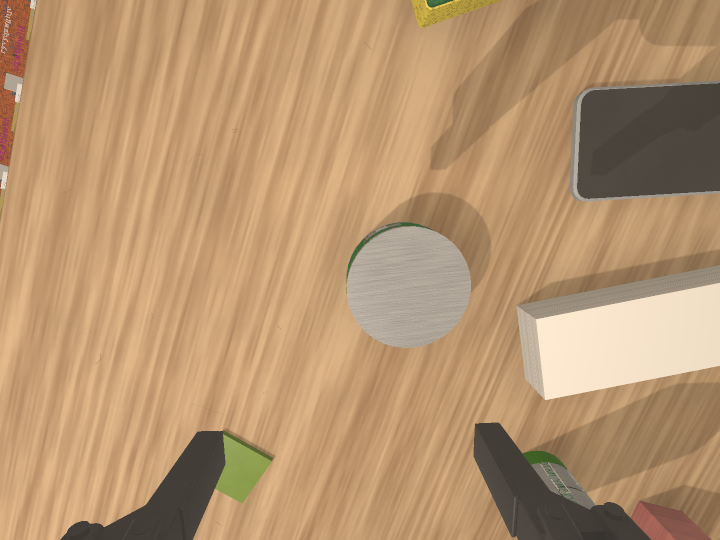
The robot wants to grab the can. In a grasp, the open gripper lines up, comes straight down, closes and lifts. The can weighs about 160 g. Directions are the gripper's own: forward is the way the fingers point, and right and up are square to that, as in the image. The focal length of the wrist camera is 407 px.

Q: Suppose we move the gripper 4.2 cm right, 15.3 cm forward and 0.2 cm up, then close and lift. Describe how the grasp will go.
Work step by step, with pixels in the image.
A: Open fingertips: (343, 309) and (465, 307)
Their height above the table: 1.9 cm
Way in: clear.
The fingers overlap it by 1.6 cm from their tips.
Width at the pads: 8.0 cm
Once gripped, the pads press on it about 20° from head-on.
Weight: about 160 g
Center of mass: (405, 283), 1.9 cm horizontally from the middle of where it's gripped
The pads can hold that.
Answer: It's held firmly, and lifts cleanly.

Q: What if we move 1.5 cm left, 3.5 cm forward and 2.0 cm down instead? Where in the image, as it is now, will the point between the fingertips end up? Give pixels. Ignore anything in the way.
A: (316, 435)

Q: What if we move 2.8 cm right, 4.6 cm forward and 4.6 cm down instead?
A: (406, 467)

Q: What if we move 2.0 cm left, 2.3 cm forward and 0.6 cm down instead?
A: (301, 422)

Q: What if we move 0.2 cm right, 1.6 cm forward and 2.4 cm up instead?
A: (353, 361)

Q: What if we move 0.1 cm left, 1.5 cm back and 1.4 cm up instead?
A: (347, 434)

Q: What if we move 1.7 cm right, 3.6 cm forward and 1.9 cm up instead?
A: (388, 352)

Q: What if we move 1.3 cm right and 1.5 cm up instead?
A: (388, 403)
